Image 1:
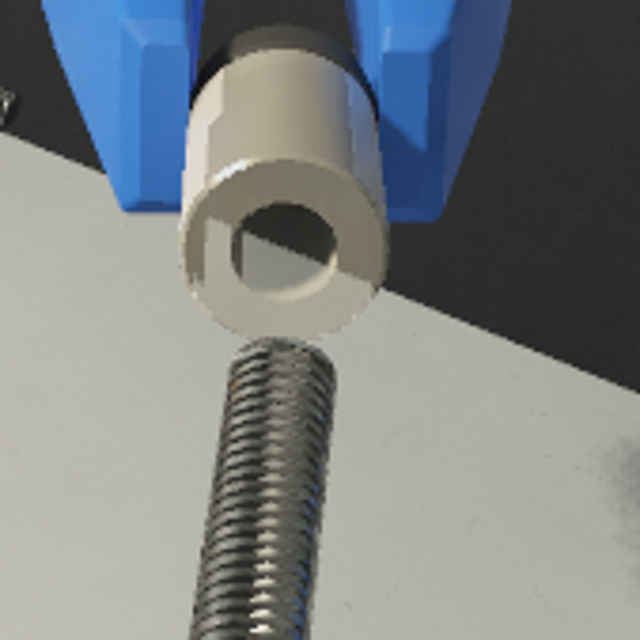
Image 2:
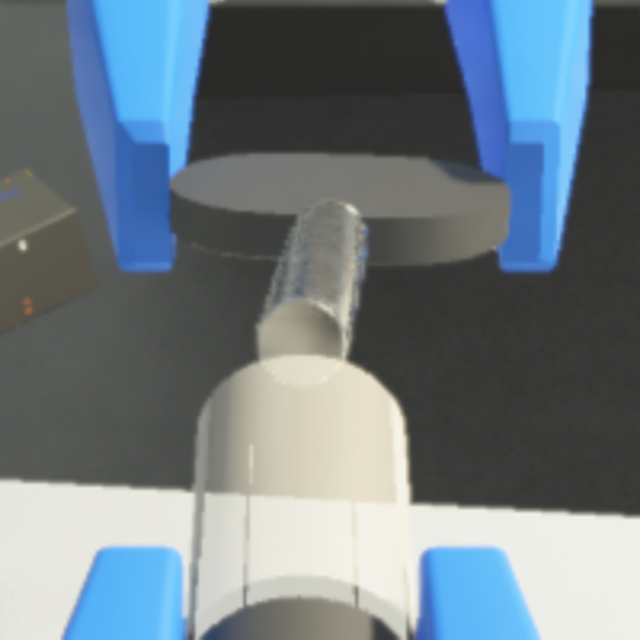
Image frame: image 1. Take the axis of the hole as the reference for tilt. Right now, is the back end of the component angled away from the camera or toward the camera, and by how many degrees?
Away from the camera, 19 degrees
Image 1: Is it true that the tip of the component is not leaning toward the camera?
No
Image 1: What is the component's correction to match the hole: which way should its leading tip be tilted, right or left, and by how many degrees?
Left, 6 degrees
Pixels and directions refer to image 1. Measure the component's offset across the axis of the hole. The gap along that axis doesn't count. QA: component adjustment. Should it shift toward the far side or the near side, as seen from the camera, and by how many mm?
Near side, 2.8 mm
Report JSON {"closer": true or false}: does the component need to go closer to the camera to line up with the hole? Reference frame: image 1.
{"closer": true}
